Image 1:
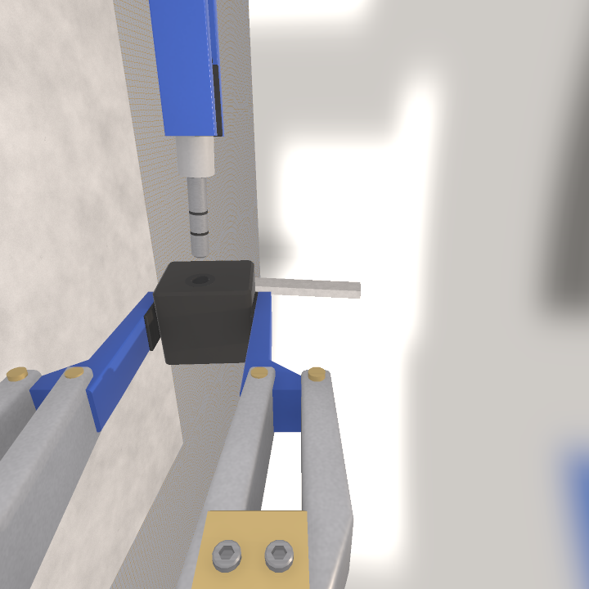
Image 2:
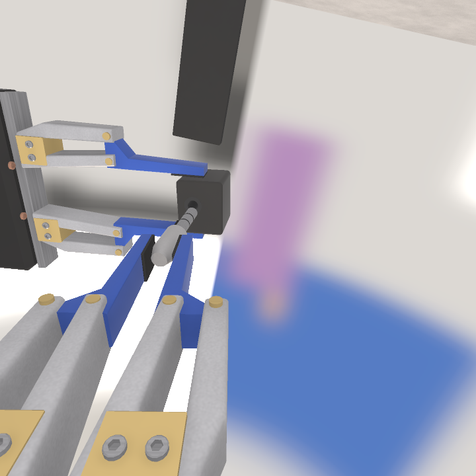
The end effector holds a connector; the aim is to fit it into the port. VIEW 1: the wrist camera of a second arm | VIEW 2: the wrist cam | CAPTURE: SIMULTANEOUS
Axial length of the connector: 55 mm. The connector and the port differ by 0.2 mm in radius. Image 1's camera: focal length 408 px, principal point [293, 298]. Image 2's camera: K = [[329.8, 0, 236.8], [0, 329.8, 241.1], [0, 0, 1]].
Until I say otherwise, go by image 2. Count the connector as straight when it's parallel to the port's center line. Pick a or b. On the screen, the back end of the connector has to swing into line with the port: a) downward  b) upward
b
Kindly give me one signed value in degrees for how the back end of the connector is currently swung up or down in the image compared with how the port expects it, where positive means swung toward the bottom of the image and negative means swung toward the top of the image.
+4°
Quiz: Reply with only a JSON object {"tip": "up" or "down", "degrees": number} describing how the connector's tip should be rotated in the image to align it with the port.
{"tip": "down", "degrees": 4}
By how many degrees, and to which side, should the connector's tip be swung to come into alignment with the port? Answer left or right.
2 degrees, left
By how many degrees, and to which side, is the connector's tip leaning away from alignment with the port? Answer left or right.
2 degrees, right
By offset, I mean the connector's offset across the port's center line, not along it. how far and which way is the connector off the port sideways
2.2 mm right
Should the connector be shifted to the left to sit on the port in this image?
Yes
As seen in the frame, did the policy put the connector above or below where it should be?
Below
